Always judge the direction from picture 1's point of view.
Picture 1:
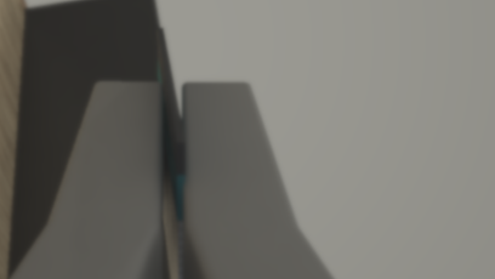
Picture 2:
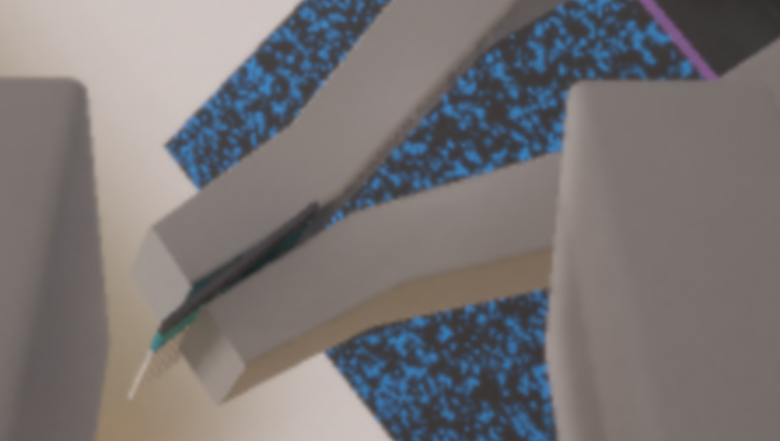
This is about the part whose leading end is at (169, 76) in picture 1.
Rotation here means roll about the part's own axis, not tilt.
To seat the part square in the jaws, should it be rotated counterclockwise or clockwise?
Clockwise
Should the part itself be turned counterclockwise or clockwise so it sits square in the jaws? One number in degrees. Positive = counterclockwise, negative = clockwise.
-6
